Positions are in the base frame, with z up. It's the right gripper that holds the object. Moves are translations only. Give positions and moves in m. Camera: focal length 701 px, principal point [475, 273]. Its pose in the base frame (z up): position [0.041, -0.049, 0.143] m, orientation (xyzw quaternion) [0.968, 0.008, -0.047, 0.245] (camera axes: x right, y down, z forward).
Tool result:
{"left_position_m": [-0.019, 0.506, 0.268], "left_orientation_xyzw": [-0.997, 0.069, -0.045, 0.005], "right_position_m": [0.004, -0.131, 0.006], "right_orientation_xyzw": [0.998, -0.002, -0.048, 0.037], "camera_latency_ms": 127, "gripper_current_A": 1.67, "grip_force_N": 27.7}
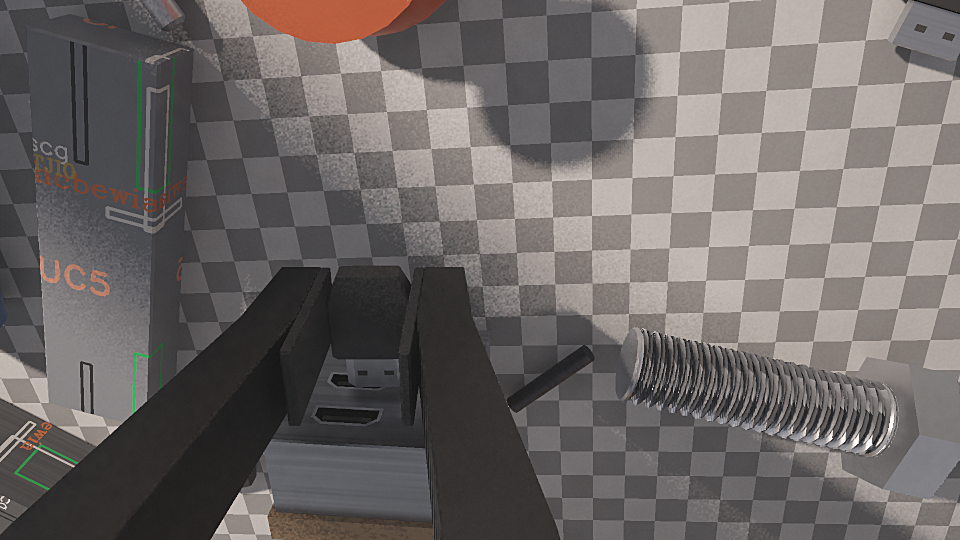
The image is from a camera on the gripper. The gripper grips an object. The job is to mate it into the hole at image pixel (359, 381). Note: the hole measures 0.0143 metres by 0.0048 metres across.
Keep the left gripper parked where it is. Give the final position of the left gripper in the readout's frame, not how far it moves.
[-0.019, 0.506, 0.268]

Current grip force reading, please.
27.7 N
